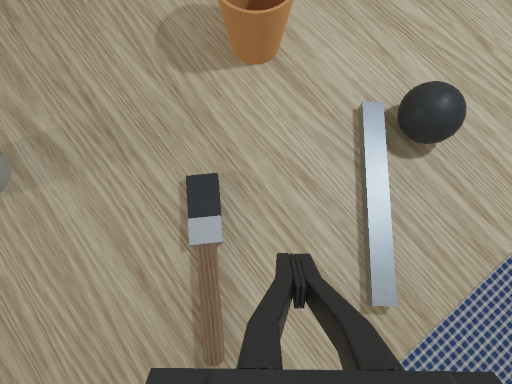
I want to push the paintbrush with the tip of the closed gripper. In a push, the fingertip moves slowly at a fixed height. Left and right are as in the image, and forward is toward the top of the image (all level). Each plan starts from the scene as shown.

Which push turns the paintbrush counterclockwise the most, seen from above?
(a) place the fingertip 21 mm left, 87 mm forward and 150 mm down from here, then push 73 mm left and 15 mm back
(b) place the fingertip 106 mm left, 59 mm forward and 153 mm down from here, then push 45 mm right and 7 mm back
(a)

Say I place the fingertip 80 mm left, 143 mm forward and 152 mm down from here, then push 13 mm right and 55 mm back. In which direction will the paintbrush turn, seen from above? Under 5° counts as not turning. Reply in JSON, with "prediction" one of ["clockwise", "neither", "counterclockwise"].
{"prediction": "neither"}

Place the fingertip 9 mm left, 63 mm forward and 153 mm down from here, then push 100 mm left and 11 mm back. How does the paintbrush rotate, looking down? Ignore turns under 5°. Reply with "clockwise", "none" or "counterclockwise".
counterclockwise

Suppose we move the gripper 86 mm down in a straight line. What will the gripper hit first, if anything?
Nothing

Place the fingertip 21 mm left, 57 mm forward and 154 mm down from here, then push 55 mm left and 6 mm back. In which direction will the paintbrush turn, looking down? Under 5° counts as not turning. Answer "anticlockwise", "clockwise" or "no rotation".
anticlockwise

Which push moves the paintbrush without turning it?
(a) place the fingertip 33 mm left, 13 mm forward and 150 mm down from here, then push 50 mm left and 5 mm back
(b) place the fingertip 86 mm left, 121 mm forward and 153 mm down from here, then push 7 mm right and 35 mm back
(b)

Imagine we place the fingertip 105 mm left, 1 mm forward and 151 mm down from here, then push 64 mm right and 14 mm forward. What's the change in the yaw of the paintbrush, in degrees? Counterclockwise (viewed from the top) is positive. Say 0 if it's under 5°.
29

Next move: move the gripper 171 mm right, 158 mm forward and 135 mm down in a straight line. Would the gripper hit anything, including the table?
Yes

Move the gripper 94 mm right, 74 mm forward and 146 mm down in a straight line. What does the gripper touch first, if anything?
The steel bar
